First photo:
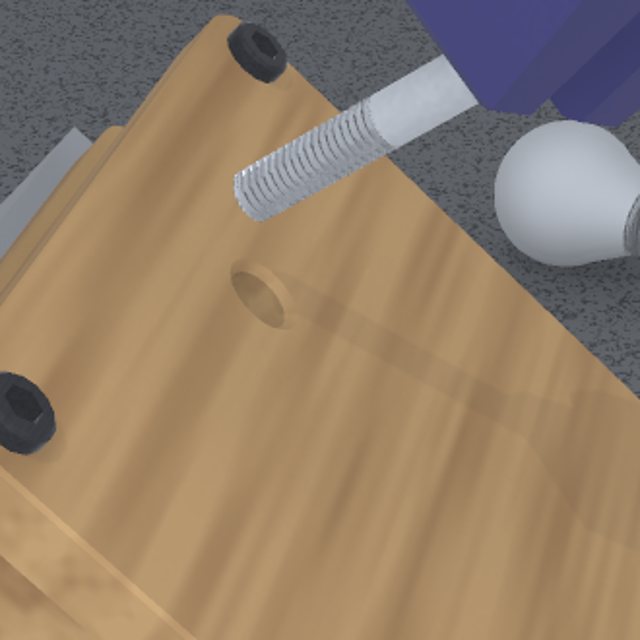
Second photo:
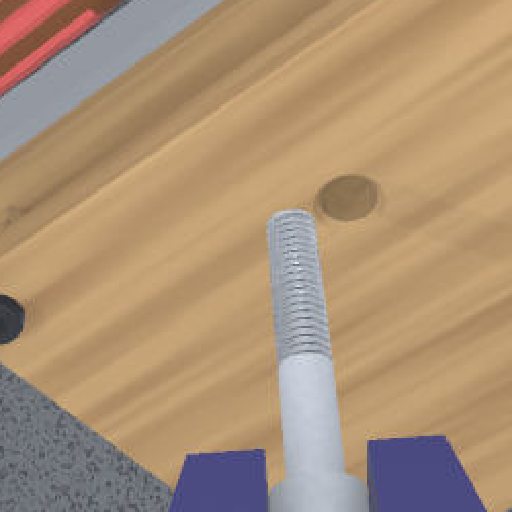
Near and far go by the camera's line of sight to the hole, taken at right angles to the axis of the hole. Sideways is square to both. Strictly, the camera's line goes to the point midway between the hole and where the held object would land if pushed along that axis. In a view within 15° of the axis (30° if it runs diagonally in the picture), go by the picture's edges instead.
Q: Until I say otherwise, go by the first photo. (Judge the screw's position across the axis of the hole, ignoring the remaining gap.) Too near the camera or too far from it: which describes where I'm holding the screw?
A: Too near the camera.
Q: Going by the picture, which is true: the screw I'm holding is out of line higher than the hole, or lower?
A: higher
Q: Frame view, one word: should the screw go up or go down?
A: down
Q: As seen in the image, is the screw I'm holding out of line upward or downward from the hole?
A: upward
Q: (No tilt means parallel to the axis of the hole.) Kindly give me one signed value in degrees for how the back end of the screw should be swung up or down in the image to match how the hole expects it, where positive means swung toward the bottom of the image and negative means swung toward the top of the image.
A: -12°
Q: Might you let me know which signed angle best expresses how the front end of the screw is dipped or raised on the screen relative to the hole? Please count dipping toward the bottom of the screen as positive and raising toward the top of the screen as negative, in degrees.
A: -12°
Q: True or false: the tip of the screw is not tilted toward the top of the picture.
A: False
